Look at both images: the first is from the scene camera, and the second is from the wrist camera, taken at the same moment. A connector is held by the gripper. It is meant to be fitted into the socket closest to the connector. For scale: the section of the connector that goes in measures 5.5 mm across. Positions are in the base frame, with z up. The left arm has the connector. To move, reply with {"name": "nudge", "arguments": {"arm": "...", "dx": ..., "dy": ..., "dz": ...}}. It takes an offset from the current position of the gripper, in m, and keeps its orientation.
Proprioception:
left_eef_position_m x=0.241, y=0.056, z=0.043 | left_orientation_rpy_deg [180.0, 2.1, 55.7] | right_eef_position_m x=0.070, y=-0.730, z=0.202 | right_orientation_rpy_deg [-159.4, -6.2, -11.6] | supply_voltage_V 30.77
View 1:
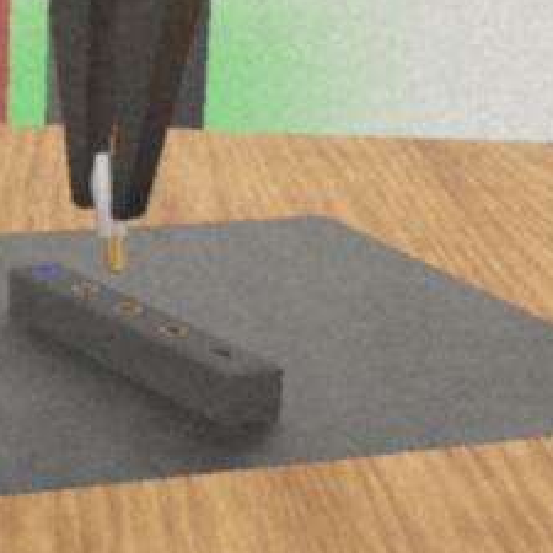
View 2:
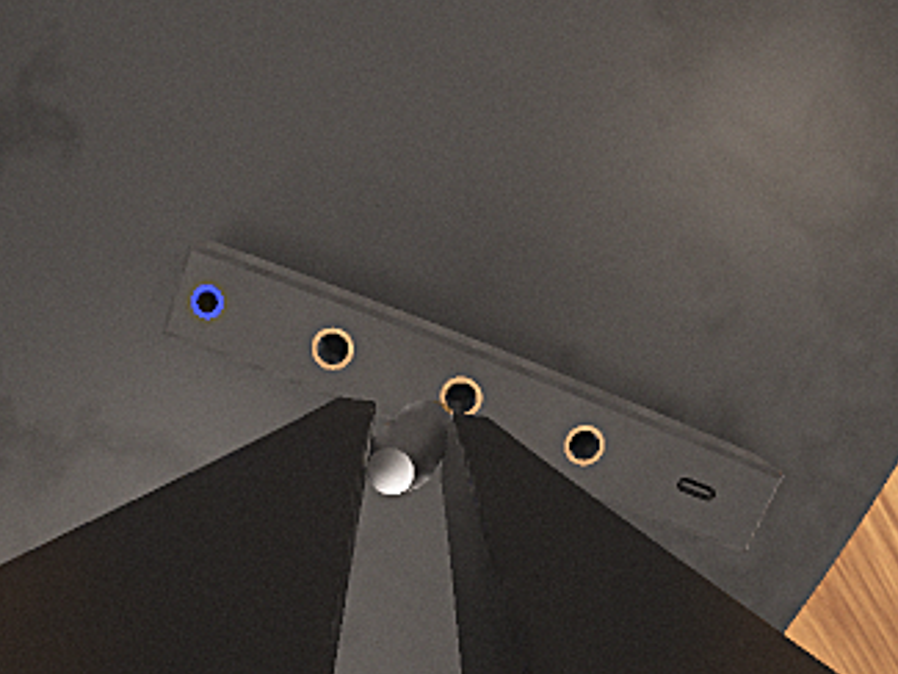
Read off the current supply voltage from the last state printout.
30.77 V
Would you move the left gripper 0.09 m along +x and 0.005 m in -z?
{"name": "nudge", "arguments": {"arm": "left", "dx": 0.090, "dy": 0.000, "dz": -0.005}}
